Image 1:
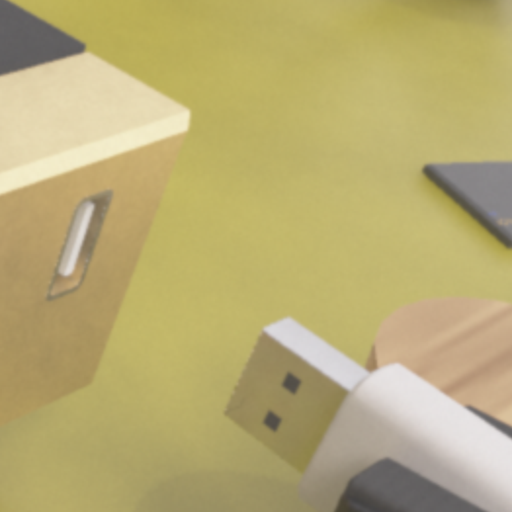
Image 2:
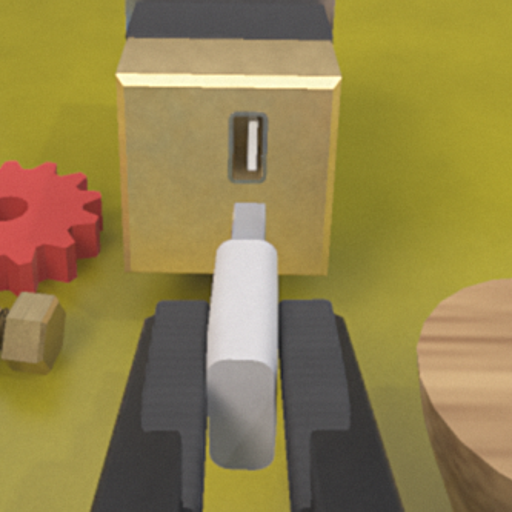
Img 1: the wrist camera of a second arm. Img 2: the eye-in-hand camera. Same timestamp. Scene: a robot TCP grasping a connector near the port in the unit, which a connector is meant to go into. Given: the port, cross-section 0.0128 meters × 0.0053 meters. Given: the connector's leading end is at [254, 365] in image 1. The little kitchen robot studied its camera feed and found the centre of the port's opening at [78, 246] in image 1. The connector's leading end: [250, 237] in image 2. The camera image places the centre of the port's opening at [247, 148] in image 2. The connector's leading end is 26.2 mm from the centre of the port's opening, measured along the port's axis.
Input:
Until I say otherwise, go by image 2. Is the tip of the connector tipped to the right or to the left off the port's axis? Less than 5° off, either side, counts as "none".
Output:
none

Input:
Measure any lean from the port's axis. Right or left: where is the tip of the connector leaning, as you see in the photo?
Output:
right
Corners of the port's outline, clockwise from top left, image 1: [79, 204], [109, 193], [78, 285], [49, 296]
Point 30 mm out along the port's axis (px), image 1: [282, 385]
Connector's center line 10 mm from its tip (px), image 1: [327, 419]
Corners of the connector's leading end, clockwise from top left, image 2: [234, 202], [265, 202], [265, 271], [235, 271]
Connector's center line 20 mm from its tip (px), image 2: [245, 334]
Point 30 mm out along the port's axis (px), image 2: [250, 253]
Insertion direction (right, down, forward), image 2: [0.01, -0.38, 0.92]
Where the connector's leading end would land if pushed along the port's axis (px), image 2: [247, 148]
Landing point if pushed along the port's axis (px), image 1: [78, 246]
